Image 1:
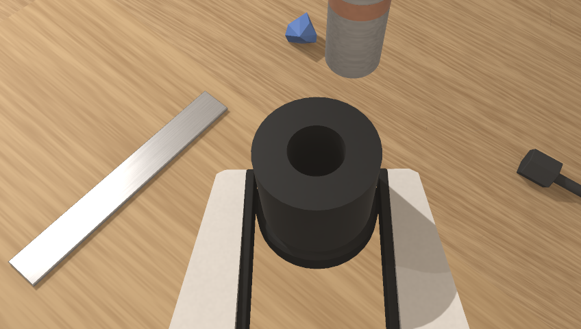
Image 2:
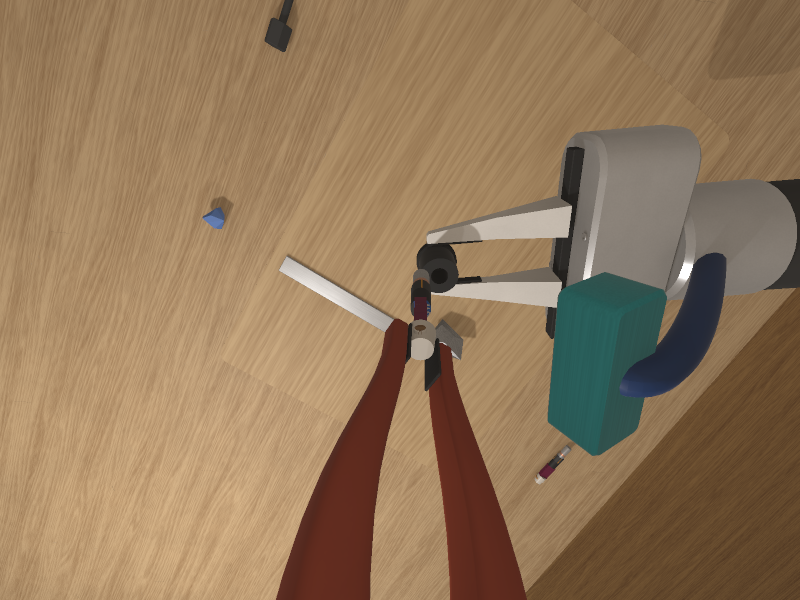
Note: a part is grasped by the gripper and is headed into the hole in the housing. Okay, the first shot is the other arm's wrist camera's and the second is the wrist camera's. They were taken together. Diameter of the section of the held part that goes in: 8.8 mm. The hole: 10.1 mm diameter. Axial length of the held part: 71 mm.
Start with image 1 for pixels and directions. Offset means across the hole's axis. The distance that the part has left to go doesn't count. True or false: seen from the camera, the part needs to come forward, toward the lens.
True
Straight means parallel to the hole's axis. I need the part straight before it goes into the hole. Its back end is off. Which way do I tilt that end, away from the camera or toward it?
Toward the camera.
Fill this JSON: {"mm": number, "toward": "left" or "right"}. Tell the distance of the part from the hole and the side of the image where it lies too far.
{"mm": 5.2, "toward": "right"}
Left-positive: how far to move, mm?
5.2 mm
